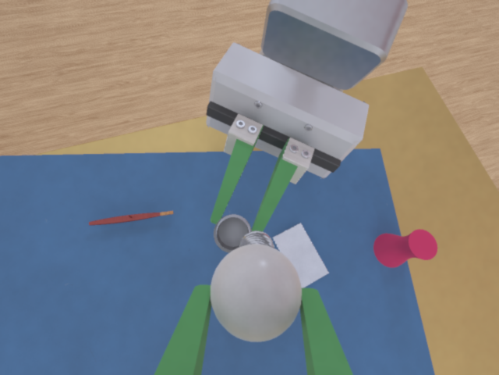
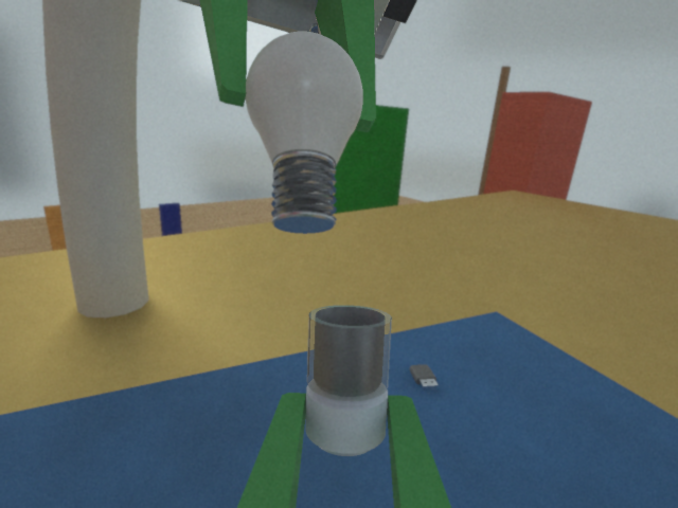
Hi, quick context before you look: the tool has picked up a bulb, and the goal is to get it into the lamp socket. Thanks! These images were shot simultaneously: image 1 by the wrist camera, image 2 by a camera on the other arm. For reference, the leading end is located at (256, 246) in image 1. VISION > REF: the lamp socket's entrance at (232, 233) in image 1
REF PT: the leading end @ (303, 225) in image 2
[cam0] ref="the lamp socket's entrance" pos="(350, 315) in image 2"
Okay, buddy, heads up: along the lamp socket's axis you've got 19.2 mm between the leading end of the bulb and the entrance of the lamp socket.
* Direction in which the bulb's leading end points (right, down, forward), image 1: [0.03, -0.22, 0.98]
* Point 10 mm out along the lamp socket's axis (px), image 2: (352, 270)
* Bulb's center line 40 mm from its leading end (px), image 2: (305, 62)
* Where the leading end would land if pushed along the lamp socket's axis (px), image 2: (301, 314)
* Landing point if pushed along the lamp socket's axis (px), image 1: (253, 241)
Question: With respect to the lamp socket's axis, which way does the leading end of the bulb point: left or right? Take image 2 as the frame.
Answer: Right
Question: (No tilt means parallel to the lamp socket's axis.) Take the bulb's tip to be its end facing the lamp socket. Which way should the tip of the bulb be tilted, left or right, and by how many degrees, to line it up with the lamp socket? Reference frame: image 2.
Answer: Left, 2 degrees
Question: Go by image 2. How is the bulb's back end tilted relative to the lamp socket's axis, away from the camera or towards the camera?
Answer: Away
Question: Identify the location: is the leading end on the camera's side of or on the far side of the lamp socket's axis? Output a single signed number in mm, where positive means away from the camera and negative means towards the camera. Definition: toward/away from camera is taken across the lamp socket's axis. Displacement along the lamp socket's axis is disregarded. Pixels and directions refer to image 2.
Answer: 0
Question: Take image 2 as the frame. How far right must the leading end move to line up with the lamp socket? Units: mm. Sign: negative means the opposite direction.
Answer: 11
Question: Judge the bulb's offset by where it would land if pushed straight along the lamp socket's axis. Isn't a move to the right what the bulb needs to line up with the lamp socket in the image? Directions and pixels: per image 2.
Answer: Yes
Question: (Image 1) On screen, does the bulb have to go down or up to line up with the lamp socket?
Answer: Up
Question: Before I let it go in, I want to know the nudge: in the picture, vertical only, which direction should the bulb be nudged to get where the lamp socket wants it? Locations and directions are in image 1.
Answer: Up
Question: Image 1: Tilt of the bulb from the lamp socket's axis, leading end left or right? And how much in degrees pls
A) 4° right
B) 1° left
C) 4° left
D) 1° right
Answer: A
